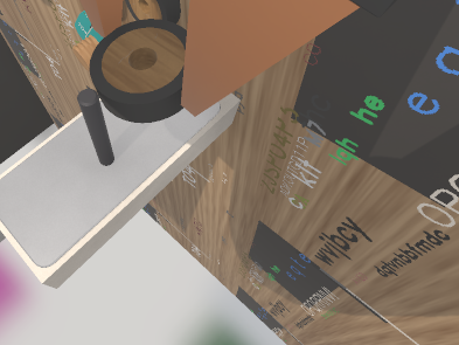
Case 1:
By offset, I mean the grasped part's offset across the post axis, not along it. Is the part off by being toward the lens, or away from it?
Toward the lens, 7.7 mm.
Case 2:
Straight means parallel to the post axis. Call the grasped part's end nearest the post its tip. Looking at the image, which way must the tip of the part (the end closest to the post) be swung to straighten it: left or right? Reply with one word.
left
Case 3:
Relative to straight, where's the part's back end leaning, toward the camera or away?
It's leaning away from the camera.
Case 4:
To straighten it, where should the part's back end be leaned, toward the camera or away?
It should be leaned toward the camera.
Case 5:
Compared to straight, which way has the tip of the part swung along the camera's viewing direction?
Toward the camera
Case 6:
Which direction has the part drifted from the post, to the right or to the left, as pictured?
It has drifted to the right.
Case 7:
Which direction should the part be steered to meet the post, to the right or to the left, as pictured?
It should be steered to the left.
